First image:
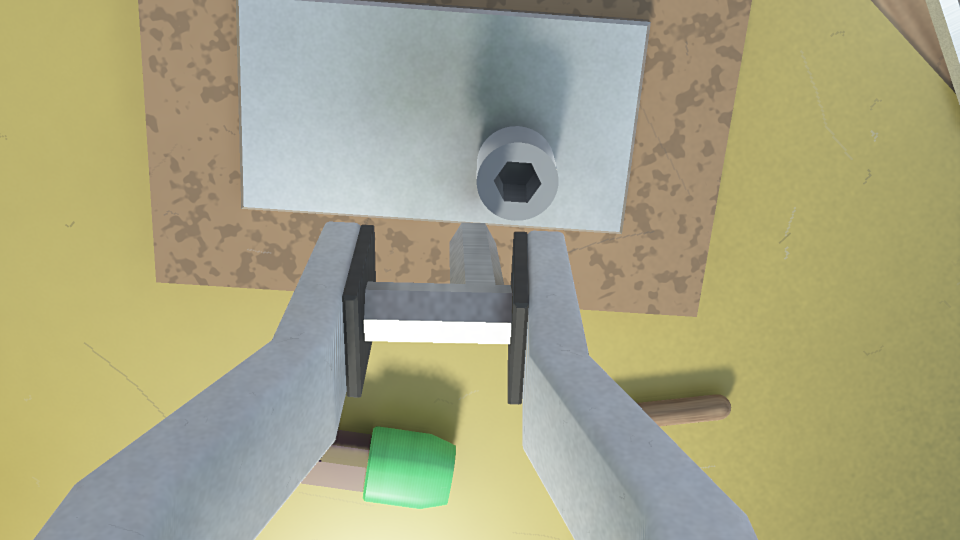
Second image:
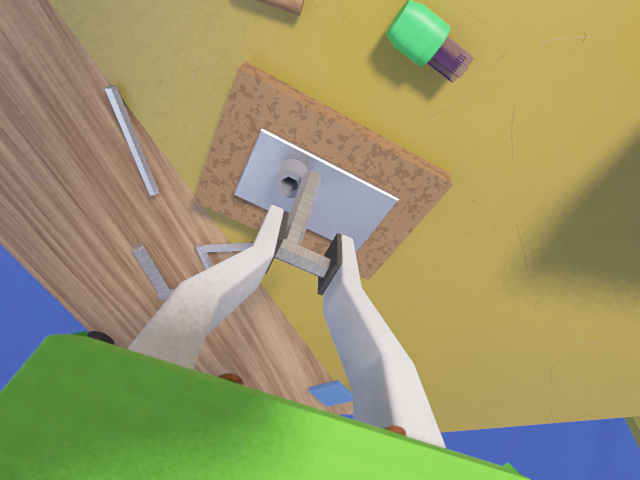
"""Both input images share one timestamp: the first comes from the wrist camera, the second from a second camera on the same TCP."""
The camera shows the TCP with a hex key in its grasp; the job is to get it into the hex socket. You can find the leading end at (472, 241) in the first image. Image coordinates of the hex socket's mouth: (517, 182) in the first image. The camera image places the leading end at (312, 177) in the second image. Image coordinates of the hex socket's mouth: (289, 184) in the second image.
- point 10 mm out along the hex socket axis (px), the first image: (519, 200)
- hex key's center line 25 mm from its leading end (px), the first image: (476, 276)
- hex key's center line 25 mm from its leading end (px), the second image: (300, 214)
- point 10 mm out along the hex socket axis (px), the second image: (285, 196)
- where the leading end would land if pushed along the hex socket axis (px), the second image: (313, 173)
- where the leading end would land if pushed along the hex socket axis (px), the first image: (472, 235)
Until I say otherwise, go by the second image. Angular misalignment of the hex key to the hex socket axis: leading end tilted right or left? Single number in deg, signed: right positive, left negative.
+2.8
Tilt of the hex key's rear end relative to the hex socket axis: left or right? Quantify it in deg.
2.8° left
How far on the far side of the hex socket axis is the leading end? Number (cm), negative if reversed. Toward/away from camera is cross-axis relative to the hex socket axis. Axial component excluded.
-0.95
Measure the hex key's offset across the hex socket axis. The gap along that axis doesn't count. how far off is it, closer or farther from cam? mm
closer, 9.5 mm
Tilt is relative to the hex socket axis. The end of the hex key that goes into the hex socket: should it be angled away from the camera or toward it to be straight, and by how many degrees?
Away from the camera, 8.6°
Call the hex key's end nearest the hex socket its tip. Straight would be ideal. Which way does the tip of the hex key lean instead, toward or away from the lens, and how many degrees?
Toward the lens, 8.6°
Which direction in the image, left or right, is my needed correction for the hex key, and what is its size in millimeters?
Left, 9.5 mm
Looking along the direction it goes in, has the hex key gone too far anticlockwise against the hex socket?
Yes
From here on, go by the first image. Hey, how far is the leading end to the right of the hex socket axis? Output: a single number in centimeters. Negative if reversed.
-0.87
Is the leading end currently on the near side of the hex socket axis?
no
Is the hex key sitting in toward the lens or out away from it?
out
